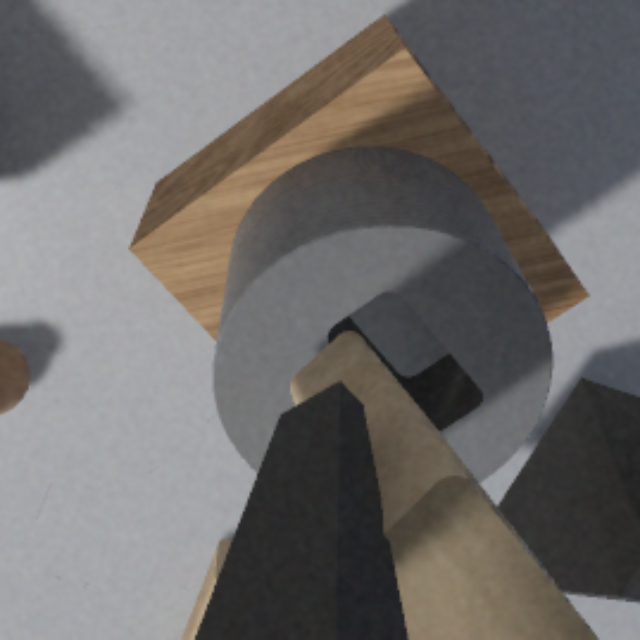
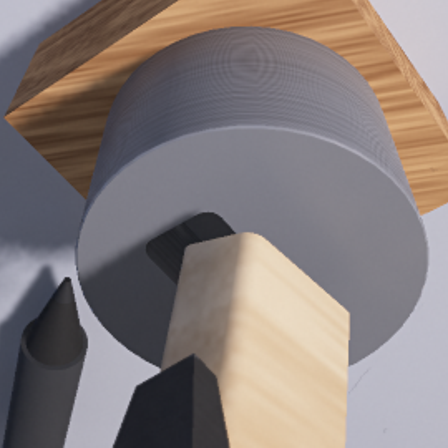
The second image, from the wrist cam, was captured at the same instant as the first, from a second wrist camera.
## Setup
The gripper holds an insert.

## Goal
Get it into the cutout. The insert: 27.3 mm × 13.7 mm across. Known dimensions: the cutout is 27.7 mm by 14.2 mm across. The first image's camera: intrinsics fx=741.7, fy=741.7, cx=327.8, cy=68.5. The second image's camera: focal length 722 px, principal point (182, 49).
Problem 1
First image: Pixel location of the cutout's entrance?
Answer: (406, 367)

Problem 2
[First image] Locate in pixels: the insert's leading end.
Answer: (371, 419)

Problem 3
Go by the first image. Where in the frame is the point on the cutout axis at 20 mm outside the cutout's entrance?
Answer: (428, 464)

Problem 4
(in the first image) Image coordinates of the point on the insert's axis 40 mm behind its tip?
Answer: (465, 579)

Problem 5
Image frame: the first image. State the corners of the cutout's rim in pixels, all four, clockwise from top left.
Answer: (320, 334), (392, 285), (489, 400), (419, 444)

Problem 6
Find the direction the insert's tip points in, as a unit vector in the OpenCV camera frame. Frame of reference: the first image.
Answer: [-0.19, 0.04, 0.98]

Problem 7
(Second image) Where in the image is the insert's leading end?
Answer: (269, 283)

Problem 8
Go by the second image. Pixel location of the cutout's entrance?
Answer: (226, 281)

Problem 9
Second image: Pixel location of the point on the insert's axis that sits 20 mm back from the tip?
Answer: (253, 424)

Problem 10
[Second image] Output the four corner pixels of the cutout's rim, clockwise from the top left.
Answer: (138, 246), (211, 206), (310, 315), (239, 348)

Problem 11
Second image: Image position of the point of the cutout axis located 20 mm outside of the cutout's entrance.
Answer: (227, 391)

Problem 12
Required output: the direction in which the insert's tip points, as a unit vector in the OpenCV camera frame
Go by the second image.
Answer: [0.19, -0.71, 0.68]

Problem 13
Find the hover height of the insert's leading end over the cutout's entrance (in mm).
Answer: 5.2 mm

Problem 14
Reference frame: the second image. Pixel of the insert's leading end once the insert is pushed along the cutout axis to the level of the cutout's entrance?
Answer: (267, 258)

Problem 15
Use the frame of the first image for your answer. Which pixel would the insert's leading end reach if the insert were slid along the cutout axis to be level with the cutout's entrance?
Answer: (368, 396)

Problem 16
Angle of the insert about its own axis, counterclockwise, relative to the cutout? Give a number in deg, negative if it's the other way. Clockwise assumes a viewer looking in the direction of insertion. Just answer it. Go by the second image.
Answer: 0

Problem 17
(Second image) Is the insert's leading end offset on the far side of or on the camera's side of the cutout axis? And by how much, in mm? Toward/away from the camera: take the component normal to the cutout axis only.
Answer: camera's side, 4.8 mm

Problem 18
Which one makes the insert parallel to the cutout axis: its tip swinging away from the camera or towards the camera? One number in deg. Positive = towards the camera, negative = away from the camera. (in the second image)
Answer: -18

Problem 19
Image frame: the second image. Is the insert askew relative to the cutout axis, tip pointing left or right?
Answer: right

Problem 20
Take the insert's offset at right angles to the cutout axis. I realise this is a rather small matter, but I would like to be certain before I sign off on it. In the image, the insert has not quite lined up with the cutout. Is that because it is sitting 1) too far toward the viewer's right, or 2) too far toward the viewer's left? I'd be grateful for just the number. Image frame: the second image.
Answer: 1

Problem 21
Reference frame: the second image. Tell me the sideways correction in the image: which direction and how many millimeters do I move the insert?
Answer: Left, 6.6 mm

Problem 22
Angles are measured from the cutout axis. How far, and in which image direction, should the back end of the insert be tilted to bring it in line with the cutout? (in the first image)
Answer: 11° to the left

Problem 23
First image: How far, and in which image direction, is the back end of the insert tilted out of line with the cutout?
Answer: 11° to the right
